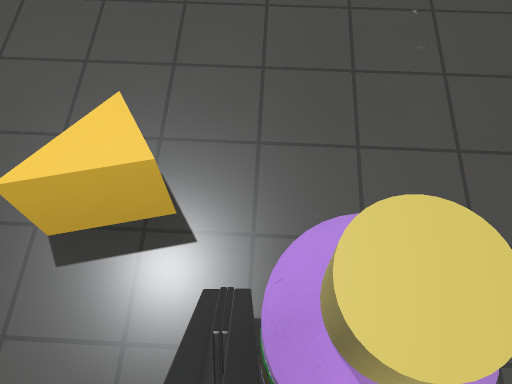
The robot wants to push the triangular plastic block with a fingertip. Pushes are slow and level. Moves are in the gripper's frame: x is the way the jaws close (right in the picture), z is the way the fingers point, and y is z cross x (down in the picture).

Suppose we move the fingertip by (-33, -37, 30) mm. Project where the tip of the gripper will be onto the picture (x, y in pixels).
(145, 186)

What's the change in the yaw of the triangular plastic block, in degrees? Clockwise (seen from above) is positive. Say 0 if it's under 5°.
-28

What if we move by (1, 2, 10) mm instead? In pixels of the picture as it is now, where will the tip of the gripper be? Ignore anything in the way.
(233, 300)

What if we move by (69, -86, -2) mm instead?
(460, 39)
